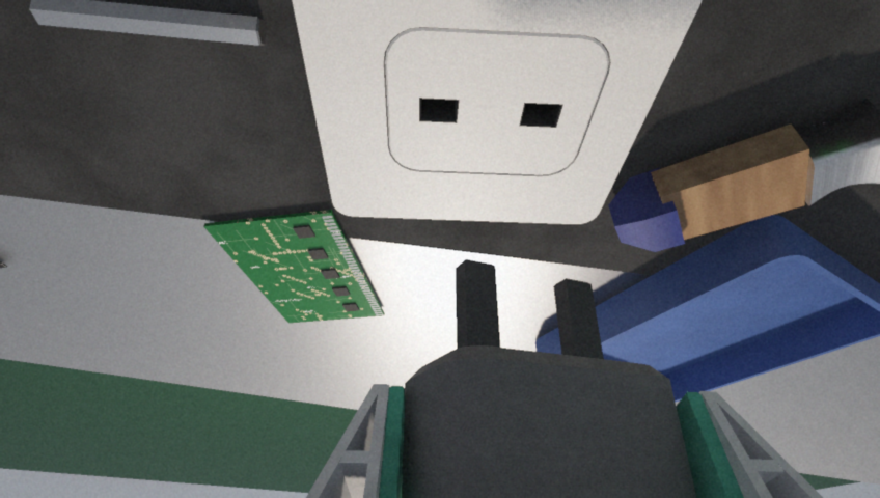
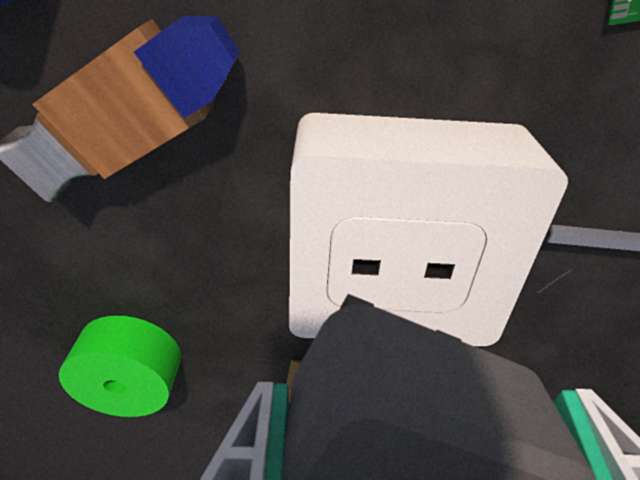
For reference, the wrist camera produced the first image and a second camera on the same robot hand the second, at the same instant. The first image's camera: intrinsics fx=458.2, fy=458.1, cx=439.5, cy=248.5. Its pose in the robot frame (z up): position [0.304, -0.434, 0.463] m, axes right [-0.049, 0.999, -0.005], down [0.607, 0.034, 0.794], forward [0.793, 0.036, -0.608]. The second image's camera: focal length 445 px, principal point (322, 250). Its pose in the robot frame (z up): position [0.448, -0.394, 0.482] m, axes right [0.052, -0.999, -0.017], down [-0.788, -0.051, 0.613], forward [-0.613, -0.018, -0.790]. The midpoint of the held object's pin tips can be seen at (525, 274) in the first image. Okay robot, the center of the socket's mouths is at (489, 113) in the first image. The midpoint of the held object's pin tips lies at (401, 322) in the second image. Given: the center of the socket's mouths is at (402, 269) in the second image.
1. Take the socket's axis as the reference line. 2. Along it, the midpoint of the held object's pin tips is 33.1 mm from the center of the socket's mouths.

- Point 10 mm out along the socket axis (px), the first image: (493, 143)
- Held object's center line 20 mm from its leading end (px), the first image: (535, 380)
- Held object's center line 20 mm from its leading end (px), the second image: (415, 387)
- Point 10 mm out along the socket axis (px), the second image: (407, 292)
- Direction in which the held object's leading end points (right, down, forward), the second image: [0.03, -0.46, 0.89]
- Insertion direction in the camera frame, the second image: [0.02, -0.61, 0.79]
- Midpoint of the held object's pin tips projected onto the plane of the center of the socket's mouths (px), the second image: (386, 234)
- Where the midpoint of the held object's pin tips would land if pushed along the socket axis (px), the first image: (510, 157)
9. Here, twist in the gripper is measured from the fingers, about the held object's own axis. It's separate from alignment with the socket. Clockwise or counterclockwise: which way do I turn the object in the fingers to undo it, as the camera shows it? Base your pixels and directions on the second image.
counterclockwise
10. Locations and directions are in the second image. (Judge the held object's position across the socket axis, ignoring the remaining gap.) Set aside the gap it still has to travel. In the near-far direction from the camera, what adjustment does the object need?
Move it farther from the camera.
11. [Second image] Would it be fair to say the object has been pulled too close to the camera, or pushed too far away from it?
pulled
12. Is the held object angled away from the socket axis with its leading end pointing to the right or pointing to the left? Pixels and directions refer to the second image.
Left
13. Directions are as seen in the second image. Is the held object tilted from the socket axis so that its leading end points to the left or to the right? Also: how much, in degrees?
Left, 2 deg
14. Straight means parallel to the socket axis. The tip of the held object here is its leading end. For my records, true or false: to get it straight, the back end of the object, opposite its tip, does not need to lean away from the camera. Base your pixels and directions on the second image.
False
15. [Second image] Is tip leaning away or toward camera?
away
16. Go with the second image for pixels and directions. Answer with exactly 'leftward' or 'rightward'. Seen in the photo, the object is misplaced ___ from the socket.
leftward
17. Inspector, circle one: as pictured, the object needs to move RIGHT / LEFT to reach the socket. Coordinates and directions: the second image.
Right
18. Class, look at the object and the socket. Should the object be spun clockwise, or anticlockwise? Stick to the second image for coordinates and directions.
anticlockwise
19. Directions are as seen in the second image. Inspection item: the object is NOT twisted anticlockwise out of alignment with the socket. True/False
True
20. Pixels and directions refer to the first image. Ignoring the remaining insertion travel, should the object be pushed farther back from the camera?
No.
